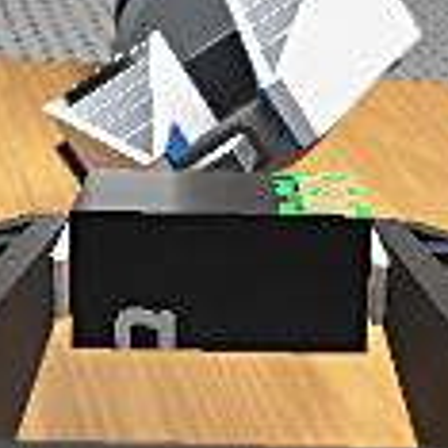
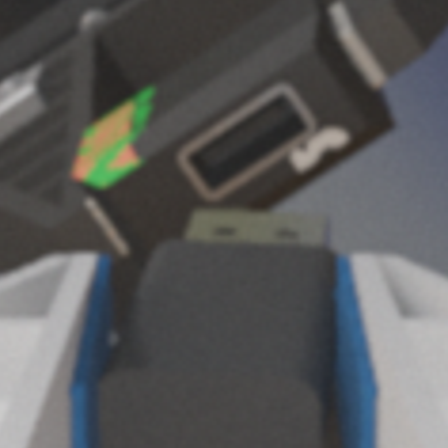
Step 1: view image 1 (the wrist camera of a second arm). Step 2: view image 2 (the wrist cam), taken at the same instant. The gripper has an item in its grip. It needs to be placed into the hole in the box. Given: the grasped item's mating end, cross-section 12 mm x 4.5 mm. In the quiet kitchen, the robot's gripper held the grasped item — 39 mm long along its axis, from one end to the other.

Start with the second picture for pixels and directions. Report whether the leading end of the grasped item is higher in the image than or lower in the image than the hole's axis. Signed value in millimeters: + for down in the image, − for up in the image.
1.3

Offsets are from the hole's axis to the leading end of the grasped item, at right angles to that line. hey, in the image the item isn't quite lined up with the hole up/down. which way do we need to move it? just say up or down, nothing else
up

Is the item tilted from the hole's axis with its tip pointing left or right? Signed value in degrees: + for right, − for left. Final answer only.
7

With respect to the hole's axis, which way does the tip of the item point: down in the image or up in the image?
Up

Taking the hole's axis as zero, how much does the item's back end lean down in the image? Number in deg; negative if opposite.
4

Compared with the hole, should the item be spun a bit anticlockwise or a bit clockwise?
anticlockwise

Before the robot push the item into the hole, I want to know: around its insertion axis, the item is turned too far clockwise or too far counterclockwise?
Too far clockwise
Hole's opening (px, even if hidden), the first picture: (204, 222)
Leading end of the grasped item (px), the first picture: (207, 181)
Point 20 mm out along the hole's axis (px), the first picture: (207, 186)
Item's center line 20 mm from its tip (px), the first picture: (226, 155)
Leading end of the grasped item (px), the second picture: (262, 235)
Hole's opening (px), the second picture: (247, 142)
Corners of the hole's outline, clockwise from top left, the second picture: (183, 156), (284, 89), (311, 128), (211, 195)
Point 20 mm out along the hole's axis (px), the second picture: (249, 190)
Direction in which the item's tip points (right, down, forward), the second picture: [0.12, -0.31, 0.94]
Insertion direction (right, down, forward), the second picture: [0.00, -0.24, 0.97]
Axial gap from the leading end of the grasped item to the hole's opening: 30.8 mm
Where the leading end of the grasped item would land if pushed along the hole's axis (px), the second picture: (257, 154)
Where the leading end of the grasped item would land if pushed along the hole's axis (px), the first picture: (203, 235)
